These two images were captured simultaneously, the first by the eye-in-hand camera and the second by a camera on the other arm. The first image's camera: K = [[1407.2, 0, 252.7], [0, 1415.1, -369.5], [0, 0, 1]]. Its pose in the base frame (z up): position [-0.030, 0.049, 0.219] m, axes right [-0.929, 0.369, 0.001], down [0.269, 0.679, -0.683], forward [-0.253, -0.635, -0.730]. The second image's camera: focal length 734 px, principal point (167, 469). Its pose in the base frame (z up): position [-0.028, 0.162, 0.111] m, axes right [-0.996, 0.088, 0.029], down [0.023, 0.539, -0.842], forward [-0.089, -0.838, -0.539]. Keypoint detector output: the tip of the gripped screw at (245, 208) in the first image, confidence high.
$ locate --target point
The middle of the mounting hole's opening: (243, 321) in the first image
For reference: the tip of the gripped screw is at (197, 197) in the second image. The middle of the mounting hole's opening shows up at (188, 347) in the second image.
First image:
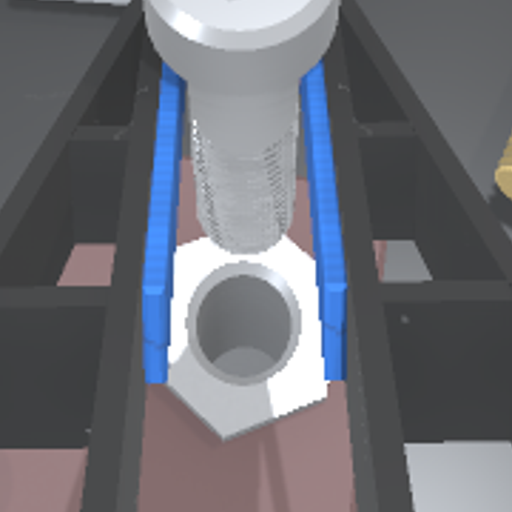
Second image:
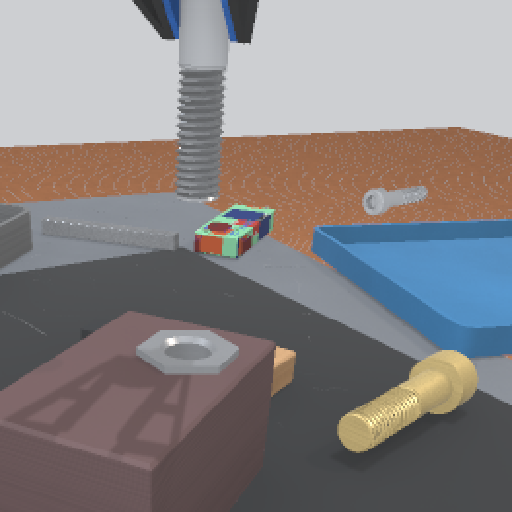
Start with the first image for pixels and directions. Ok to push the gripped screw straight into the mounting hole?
Yes. It's lined up and straight, so slide it straight in.
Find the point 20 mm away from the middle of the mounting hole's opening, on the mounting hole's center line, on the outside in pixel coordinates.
(243, 261)
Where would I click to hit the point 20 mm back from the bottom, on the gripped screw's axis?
(244, 123)
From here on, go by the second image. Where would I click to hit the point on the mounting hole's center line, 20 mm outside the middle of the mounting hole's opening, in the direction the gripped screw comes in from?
(192, 265)
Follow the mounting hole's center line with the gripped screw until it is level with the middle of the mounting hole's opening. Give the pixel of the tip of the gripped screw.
(189, 347)
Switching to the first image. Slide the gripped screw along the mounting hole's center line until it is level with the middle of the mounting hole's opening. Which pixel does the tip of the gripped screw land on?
(246, 320)
